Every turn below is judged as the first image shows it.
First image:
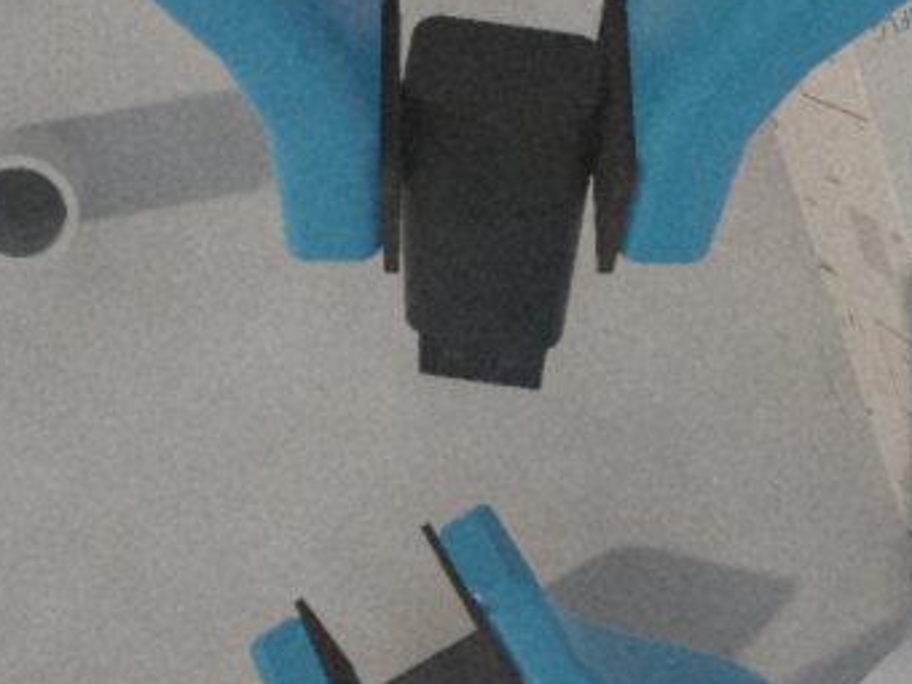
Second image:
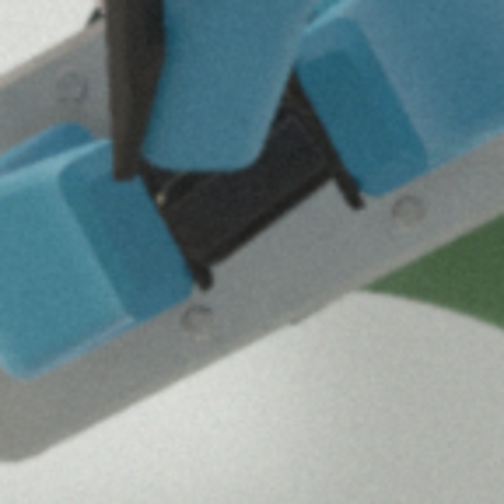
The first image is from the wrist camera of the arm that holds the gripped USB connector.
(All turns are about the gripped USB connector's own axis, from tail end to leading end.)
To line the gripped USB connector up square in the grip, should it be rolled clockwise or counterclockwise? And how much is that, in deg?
counterclockwise, 9.0°

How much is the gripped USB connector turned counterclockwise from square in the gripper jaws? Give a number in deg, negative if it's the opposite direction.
-9.0
